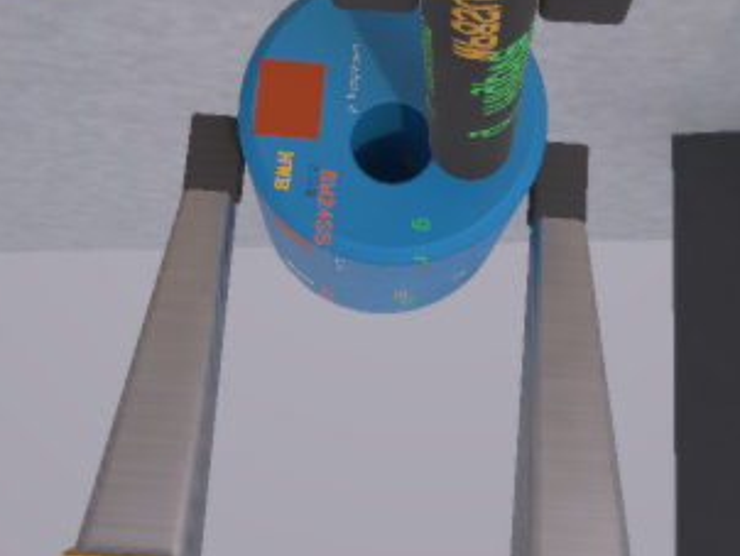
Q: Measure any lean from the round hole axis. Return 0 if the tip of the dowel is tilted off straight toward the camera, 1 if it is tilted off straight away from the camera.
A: 1

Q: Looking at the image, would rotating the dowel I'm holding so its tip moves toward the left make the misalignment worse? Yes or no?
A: No

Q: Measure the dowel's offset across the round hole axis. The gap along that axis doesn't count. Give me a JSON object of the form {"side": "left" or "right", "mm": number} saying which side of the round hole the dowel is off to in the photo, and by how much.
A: {"side": "right", "mm": 12}
